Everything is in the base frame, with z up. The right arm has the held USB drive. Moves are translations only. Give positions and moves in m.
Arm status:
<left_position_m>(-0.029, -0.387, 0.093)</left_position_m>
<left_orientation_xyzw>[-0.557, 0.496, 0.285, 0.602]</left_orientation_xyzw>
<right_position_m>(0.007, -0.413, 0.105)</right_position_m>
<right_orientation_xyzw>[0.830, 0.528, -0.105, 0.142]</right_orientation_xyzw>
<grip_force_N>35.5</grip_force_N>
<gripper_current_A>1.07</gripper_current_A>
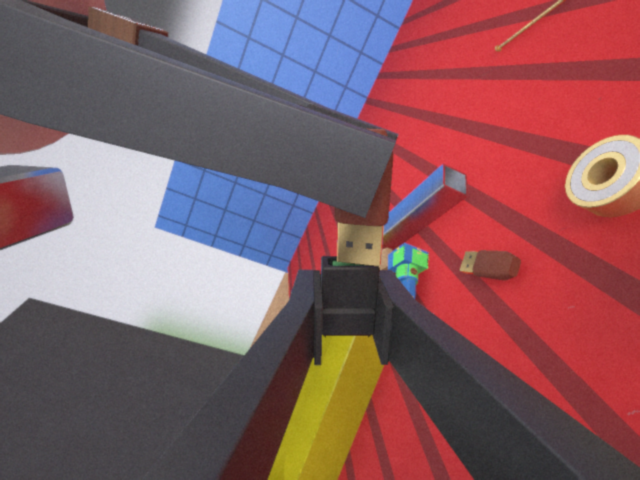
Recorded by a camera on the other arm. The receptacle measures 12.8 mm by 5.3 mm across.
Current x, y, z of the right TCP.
(0.007, -0.413, 0.105)
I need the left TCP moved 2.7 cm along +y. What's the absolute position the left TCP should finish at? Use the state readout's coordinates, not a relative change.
(-0.029, -0.360, 0.093)
